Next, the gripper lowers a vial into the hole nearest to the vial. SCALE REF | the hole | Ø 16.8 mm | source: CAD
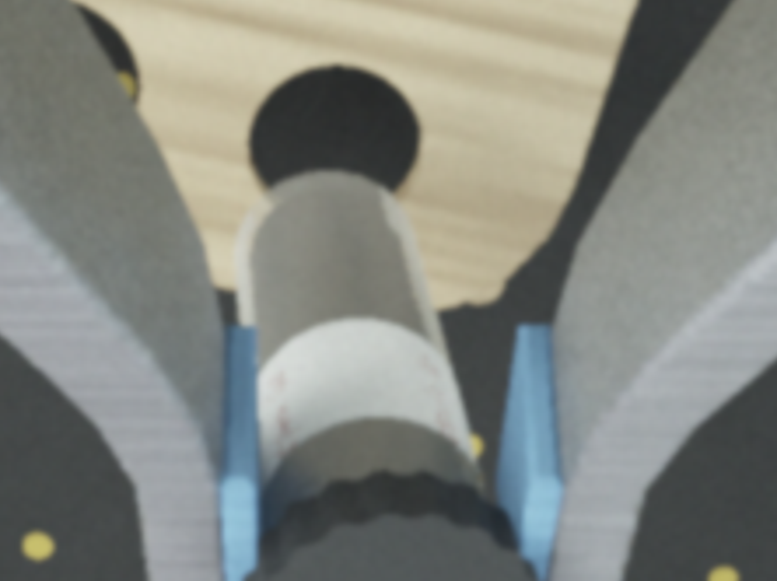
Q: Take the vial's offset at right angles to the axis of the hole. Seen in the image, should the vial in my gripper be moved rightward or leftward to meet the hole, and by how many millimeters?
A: Rightward, 2 mm

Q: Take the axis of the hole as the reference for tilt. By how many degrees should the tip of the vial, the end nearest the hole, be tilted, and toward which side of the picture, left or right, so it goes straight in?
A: 3° to the right

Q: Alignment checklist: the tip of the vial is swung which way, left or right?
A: left

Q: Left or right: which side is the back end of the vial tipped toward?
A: Right

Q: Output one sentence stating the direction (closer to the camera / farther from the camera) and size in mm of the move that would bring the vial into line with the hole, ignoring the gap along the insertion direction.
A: Move it 2 mm closer to the camera.

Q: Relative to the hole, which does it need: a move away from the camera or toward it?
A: toward

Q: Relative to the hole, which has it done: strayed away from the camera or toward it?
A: away
